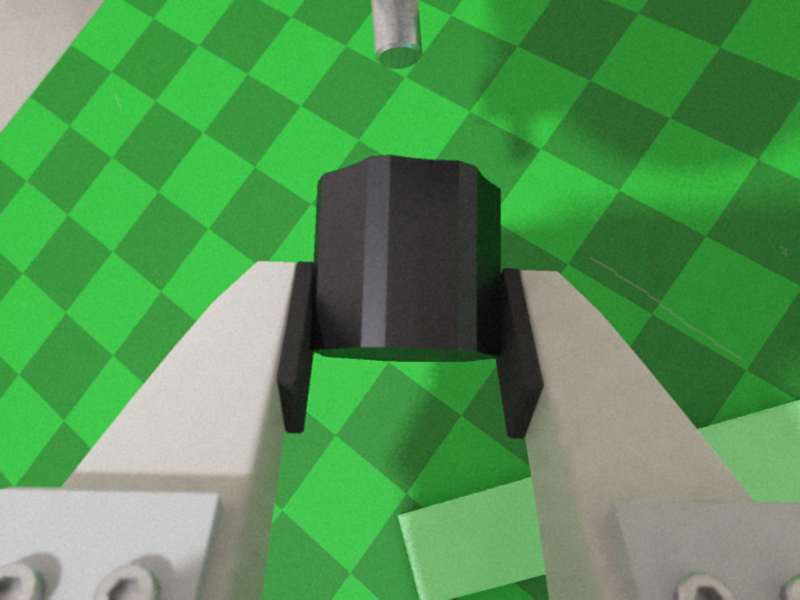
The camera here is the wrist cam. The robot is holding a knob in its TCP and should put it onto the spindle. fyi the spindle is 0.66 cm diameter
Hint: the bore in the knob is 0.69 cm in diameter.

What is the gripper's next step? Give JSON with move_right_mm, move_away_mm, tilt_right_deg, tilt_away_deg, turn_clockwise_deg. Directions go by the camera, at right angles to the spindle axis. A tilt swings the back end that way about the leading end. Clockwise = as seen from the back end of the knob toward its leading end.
{"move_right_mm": 0.1, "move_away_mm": 0.0, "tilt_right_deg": 5, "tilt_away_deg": 3, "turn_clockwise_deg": 0}
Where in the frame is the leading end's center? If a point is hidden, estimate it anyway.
(408, 190)
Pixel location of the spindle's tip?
(399, 58)
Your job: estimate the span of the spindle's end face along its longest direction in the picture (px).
41 px
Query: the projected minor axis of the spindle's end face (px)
22 px
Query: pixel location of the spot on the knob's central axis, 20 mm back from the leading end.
(404, 338)
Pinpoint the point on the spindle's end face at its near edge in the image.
(398, 46)
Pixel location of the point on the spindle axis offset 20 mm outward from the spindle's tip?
(409, 198)
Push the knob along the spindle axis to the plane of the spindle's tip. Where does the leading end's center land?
(398, 58)
